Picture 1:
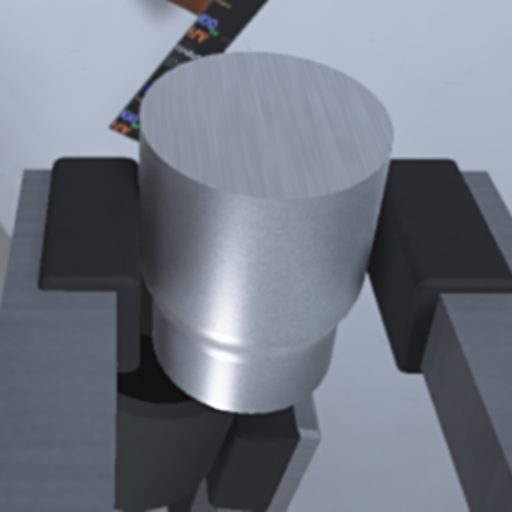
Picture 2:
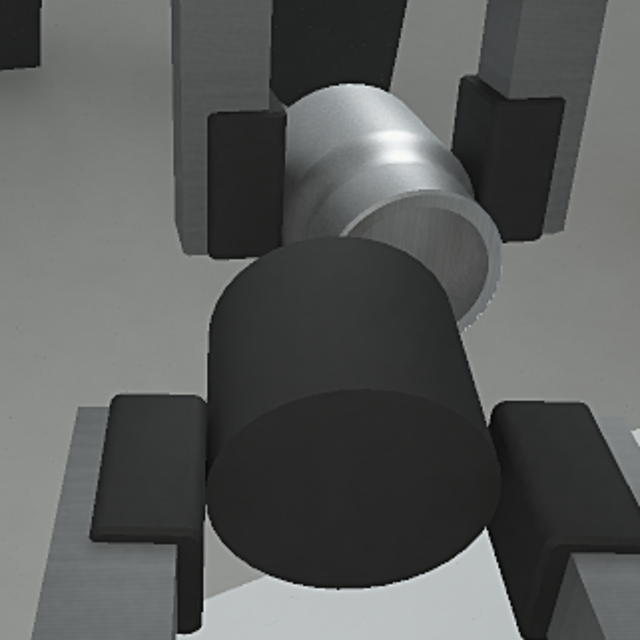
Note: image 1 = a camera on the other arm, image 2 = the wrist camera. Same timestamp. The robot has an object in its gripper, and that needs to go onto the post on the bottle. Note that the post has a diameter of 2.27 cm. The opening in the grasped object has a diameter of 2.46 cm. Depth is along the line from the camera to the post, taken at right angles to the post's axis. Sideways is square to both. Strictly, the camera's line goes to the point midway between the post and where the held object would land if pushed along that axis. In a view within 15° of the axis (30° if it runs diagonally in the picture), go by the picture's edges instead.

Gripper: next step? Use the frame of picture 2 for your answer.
Tilt the object's back end 11° to the right and 2° toward the viewer, pivoting on its leading end. Move the object 12.2 mm to the right. Then push it straight on.
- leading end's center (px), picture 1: (155, 319)
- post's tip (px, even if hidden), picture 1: (241, 338)
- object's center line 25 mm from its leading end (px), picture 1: (127, 412)
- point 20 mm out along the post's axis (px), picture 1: (231, 435)
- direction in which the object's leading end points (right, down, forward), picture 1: [0.15, -0.75, -0.65]
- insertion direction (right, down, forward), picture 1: [0.00, -0.84, -0.55]
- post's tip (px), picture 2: (414, 277)
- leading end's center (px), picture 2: (329, 336)
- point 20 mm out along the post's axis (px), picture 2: (475, 367)
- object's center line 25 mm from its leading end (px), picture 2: (350, 493)
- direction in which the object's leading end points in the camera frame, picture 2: [0.03, -0.61, 0.79]
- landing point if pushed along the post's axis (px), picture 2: (323, 324)
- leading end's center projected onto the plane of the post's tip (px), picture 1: (155, 304)
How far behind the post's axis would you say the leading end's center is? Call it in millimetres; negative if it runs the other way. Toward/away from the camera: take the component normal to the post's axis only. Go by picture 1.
+4.5
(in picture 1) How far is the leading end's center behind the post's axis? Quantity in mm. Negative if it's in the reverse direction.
+4.5
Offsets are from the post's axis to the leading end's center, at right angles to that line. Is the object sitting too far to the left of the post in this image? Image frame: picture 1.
Yes
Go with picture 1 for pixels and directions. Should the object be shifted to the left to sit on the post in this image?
No
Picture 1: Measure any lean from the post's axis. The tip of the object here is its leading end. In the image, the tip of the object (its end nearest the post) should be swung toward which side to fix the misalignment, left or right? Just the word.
left
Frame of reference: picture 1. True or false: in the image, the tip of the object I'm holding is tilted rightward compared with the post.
True
